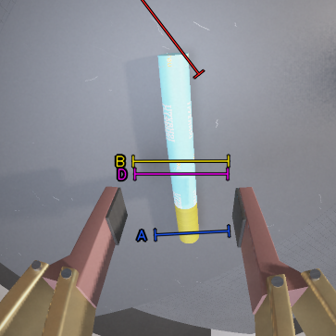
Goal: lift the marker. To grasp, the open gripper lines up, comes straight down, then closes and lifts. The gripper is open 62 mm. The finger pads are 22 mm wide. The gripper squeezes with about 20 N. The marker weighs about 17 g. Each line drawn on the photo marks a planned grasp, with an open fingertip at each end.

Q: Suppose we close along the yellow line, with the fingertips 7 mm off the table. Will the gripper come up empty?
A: No
